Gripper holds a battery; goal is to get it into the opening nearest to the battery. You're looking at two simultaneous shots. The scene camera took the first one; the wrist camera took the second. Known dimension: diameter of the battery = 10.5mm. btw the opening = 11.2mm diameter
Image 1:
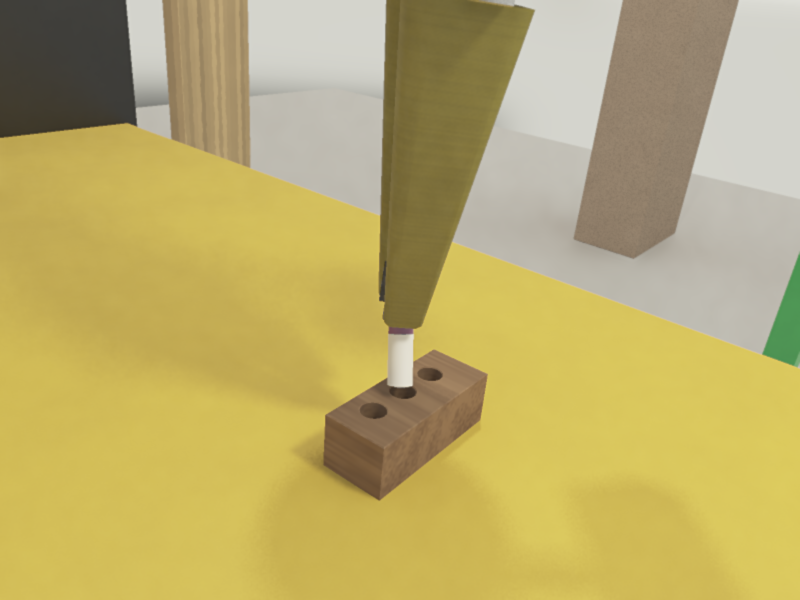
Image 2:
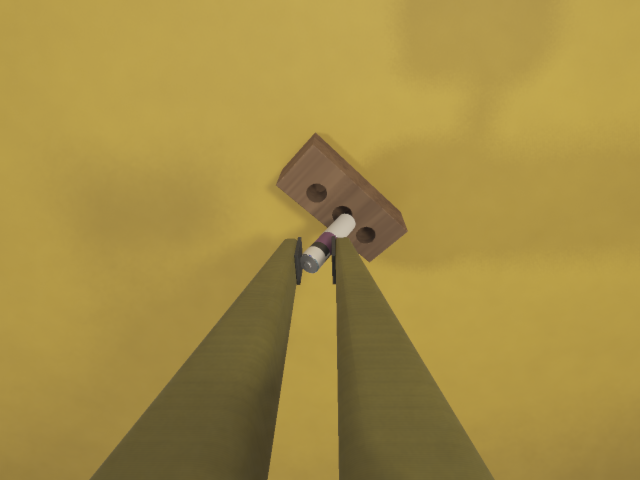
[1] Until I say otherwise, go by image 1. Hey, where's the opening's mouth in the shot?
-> (402, 390)
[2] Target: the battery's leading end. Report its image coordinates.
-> (399, 385)
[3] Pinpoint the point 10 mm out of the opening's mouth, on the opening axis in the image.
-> (404, 370)
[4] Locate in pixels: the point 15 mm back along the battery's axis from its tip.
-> (400, 349)
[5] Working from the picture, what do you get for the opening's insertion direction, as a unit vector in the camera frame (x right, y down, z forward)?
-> [-0.08, 0.89, 0.44]
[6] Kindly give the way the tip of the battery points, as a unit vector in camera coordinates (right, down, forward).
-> [-0.02, 1.00, 0.02]
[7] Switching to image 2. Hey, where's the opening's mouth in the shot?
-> (342, 215)
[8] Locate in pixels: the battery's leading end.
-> (346, 222)
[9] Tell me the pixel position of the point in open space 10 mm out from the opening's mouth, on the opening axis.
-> (342, 223)
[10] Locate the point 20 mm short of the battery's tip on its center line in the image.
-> (331, 239)
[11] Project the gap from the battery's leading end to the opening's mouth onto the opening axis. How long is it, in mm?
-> 4.4 mm
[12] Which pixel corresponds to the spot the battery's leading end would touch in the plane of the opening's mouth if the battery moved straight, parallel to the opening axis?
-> (346, 218)
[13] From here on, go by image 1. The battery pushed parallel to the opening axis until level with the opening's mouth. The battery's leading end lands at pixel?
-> (399, 394)
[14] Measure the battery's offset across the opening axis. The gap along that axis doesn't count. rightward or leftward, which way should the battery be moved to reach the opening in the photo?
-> rightward
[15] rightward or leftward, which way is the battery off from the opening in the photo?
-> leftward
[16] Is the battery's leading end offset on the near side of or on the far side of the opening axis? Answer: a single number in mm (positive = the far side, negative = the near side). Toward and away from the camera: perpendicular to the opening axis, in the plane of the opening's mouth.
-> -2.9
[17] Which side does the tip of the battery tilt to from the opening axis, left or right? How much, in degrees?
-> 5 degrees right
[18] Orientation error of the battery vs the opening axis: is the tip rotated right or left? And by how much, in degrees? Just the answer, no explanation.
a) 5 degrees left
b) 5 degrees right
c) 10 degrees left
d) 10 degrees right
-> b
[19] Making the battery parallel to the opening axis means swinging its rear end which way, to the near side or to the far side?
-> near side
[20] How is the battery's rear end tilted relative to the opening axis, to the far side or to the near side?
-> far side
